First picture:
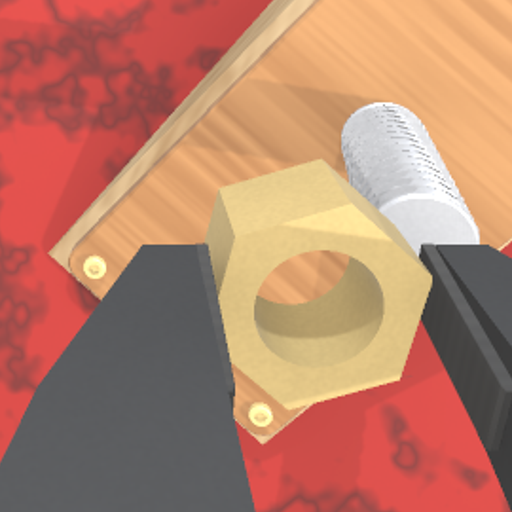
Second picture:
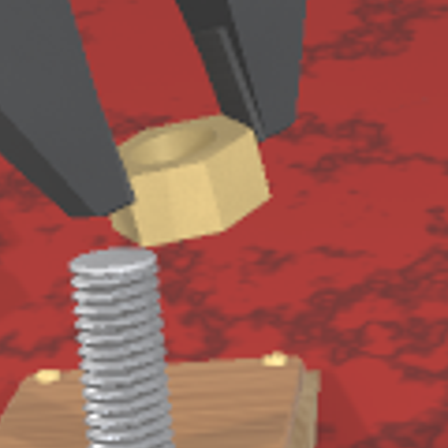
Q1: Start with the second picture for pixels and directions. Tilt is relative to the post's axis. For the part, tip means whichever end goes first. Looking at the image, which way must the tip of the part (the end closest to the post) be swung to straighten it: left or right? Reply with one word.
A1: left
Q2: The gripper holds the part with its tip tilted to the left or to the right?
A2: The tip is tilted to the right.
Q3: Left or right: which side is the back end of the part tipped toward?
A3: Left
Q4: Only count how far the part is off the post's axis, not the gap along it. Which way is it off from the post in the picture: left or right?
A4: Right
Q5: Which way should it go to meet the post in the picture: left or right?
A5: Left
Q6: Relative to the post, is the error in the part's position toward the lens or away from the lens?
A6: Away from the lens
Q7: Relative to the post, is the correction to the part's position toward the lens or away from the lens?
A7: Toward the lens
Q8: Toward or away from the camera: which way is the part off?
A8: Away from the camera
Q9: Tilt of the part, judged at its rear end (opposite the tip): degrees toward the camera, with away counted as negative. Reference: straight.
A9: 6°
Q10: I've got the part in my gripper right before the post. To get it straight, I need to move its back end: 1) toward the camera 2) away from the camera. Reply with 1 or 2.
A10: 2
